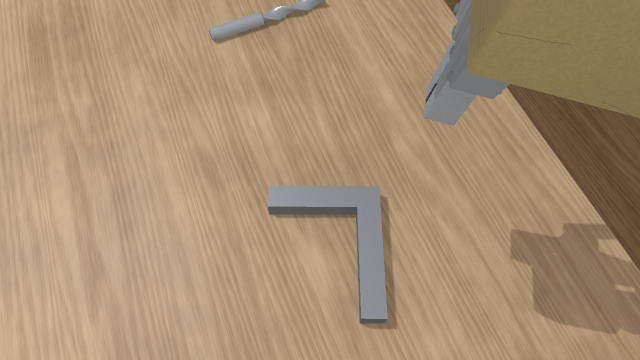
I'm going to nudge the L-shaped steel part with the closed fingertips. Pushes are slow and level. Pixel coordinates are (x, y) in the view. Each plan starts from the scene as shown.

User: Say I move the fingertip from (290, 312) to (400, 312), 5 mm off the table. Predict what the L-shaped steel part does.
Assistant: It slides, and turns counterclockwise by about 25° (seen from above).

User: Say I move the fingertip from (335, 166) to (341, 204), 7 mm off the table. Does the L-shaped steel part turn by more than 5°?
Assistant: No.

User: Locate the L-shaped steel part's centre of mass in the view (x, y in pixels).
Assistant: (346, 230)

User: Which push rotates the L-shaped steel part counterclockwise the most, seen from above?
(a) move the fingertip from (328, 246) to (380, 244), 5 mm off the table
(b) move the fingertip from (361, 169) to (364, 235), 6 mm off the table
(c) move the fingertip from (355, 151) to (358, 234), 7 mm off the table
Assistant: (a)
